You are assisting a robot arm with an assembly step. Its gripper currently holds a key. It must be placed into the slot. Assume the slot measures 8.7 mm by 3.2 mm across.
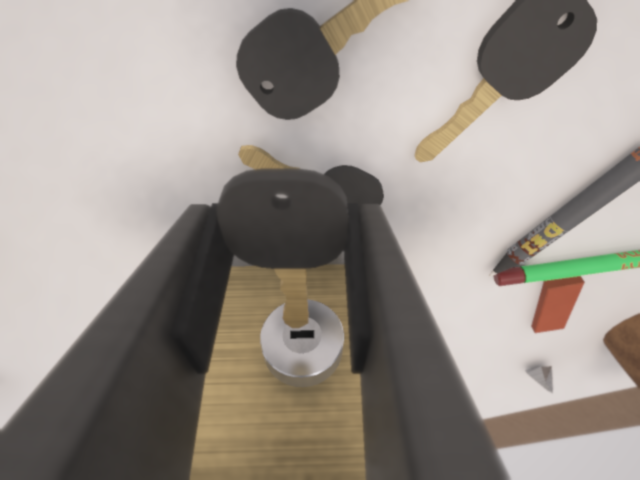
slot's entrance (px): [302, 334]
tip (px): [295, 324]
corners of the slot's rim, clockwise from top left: [290, 330], [314, 330], [314, 338], [289, 338]
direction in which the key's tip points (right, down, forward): [0.00, 0.67, 0.74]
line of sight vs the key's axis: 28°
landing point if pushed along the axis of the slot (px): [298, 346]

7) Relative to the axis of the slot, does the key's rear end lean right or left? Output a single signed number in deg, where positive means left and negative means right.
0

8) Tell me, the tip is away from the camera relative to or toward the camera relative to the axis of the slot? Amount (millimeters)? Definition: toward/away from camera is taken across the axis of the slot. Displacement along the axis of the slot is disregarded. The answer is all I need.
4.2 mm toward
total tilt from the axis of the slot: 0°
